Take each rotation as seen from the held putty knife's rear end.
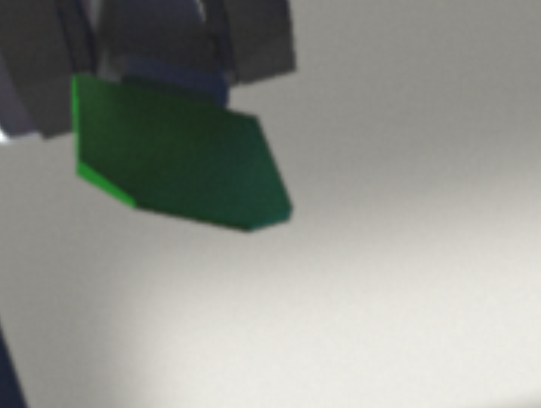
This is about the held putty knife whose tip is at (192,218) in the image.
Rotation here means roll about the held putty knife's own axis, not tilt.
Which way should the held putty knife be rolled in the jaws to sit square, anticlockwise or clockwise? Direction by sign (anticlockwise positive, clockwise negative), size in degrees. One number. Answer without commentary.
-30
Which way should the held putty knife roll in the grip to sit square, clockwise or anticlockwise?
Clockwise
